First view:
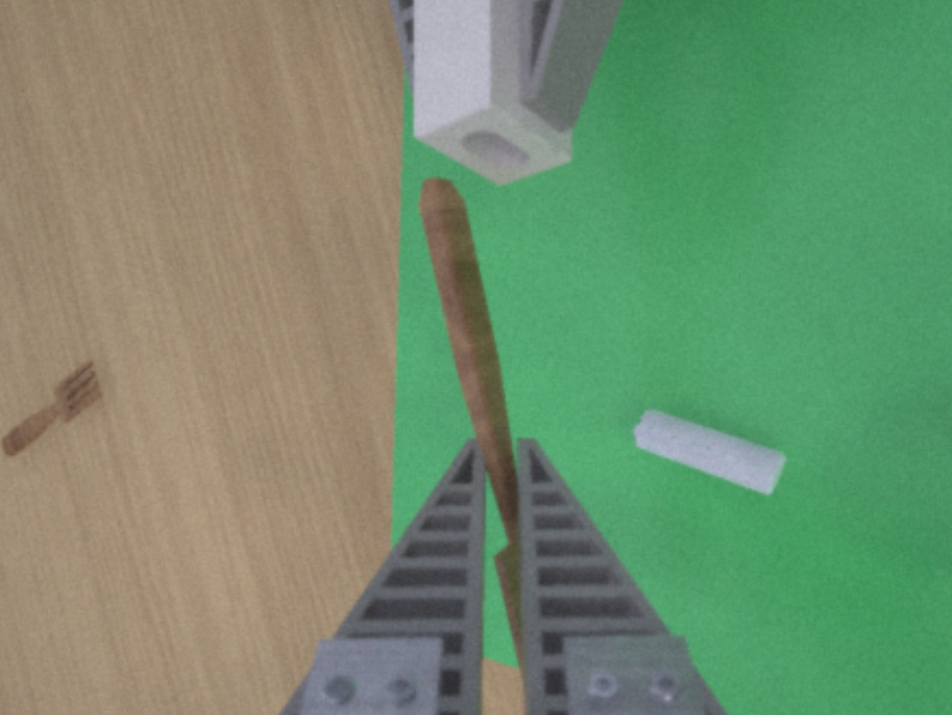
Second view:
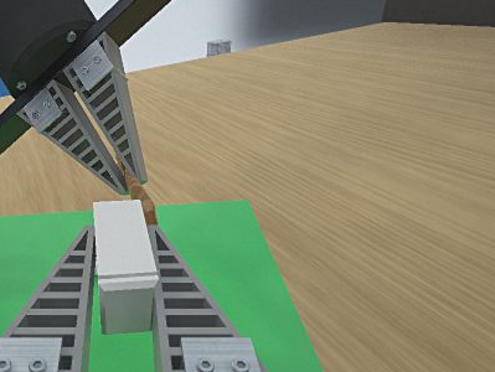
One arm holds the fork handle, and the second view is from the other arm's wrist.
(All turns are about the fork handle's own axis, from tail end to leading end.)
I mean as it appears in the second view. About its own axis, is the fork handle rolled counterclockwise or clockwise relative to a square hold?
Clockwise
